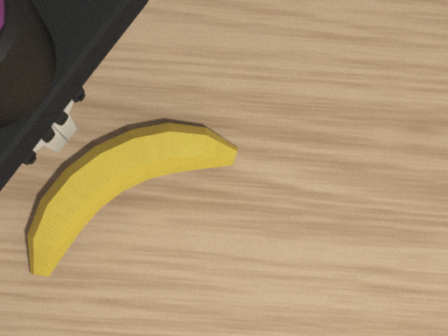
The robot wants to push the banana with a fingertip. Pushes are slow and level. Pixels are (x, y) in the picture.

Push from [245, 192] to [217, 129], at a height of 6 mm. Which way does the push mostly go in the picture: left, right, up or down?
up

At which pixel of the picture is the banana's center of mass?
[116, 179]

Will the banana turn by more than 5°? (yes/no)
yes
